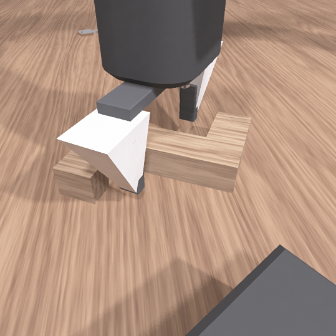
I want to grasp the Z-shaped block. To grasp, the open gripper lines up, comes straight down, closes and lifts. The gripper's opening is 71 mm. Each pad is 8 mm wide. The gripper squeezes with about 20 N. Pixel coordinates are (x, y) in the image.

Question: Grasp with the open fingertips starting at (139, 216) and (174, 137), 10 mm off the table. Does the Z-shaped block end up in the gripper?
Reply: Yes
